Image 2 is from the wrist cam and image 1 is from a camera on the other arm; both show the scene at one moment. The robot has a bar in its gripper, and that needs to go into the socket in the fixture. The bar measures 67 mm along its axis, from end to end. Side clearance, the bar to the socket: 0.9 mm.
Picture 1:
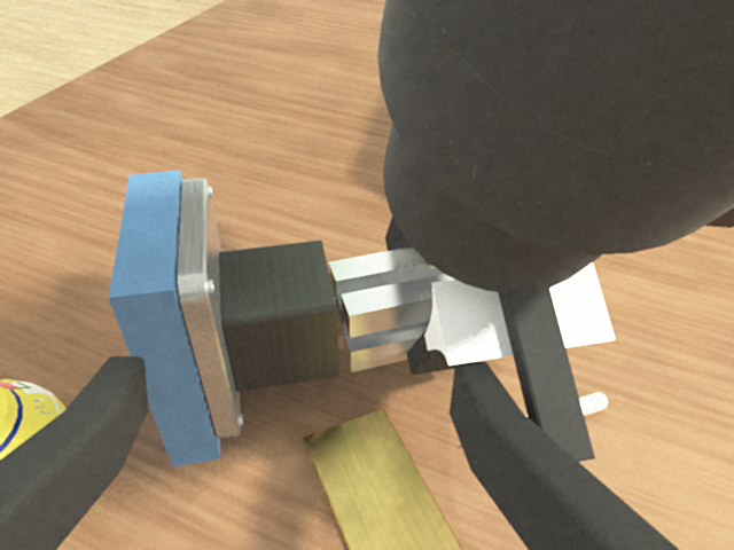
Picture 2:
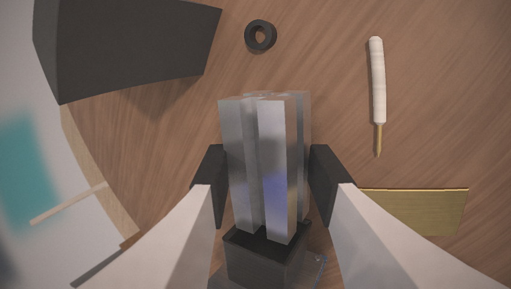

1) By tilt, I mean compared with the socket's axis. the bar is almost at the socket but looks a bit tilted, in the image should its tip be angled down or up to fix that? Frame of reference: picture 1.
its tip should be angled up.

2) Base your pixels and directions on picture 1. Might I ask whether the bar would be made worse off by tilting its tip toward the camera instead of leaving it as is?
Yes

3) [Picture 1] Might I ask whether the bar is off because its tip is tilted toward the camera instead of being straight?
Yes

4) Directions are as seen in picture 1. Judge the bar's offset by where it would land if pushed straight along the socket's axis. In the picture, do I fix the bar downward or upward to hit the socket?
Fix it upward in the picture.

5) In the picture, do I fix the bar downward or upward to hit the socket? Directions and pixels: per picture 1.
Fix it upward in the picture.

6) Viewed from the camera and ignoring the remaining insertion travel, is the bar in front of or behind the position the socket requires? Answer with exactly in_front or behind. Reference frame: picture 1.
behind
